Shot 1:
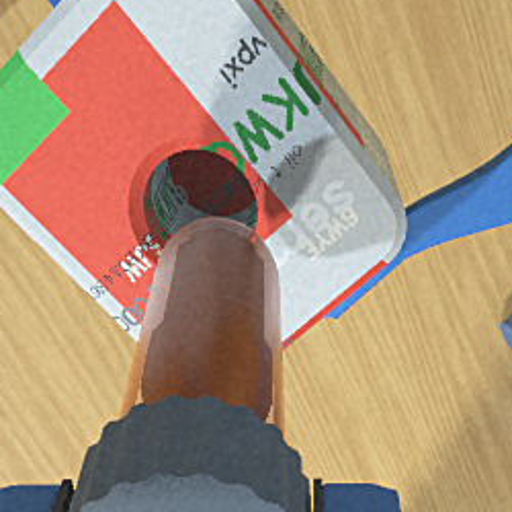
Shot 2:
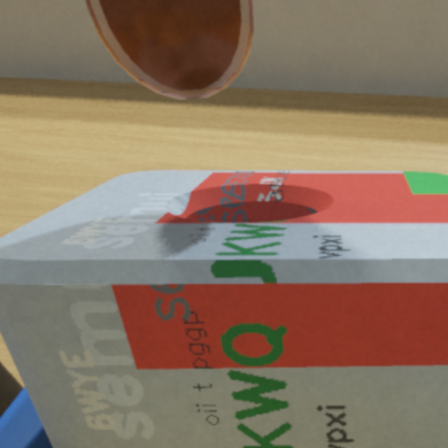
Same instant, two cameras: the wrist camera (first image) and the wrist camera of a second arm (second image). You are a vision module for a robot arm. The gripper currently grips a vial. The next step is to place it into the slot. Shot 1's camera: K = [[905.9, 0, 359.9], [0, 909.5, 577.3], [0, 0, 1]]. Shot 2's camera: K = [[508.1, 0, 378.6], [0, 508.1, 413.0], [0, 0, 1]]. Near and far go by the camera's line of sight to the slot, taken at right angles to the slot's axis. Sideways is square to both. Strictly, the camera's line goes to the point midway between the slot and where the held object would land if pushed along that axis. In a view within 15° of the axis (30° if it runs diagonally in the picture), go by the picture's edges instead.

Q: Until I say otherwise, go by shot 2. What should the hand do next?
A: Tilt the vial's back end 3° right, pivoting on its tip. Move the vial 5.0 mm right. Then push it straight in.
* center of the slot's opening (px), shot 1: (199, 214)
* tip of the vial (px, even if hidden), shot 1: (220, 261)
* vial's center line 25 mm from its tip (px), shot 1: (212, 337)
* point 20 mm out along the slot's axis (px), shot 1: (184, 255)
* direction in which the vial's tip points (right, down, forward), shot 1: [-0.08, -0.63, 0.77]
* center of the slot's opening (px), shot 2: (251, 200)
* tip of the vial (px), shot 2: (193, 97)
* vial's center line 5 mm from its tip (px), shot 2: (181, 43)
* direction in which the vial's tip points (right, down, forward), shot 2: [0.05, 0.81, 0.58]
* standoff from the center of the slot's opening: 11.1 mm
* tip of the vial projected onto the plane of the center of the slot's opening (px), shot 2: (211, 202)
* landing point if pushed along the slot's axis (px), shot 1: (226, 238)
